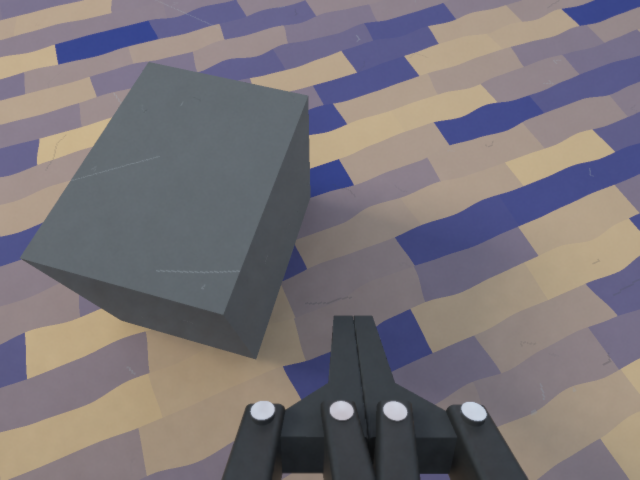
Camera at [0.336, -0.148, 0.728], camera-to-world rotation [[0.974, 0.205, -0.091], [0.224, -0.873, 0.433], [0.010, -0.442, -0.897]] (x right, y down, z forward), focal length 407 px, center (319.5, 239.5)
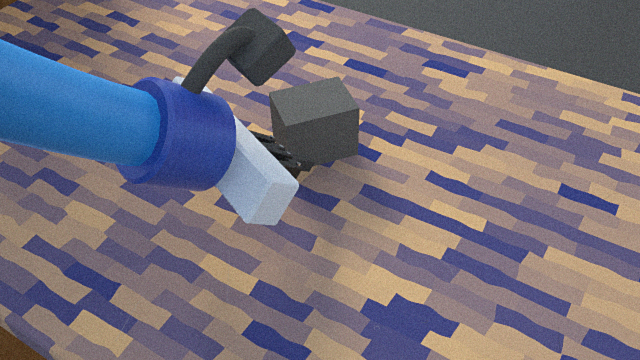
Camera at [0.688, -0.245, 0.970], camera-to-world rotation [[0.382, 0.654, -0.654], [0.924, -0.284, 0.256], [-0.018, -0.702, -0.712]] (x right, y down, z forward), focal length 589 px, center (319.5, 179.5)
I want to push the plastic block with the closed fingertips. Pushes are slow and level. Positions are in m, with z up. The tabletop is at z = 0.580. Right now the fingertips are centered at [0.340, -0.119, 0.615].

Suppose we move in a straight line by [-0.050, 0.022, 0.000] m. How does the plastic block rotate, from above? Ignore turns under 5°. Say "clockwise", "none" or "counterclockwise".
clockwise
